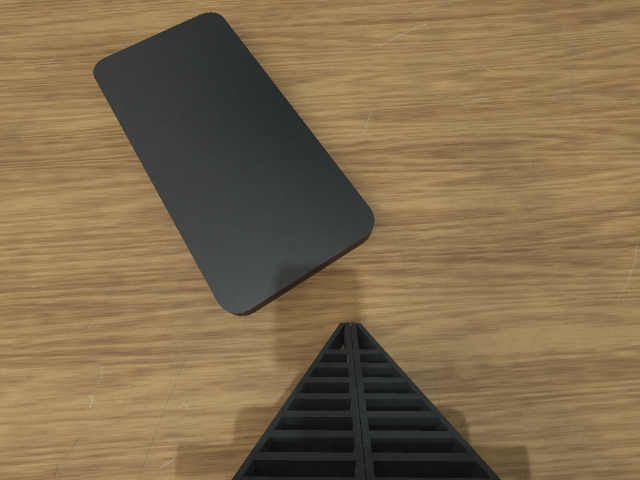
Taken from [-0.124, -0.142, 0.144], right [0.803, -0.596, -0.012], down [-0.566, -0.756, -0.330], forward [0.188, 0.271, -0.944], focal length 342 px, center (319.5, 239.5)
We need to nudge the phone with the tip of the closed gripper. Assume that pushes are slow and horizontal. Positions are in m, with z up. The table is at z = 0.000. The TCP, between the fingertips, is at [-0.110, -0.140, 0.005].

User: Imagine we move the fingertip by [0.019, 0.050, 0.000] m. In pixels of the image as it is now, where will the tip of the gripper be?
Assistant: [313, 212]

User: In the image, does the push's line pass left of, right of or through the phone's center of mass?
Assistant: Right of it

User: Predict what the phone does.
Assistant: It slides, and turns counterclockwise by about 5° (seen from above).

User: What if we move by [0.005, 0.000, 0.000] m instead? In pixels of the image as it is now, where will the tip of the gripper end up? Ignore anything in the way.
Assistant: [359, 324]

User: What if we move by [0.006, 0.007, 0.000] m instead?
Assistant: [351, 309]

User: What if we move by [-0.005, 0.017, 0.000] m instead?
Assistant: [313, 306]

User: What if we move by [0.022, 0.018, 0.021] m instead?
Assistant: [370, 248]
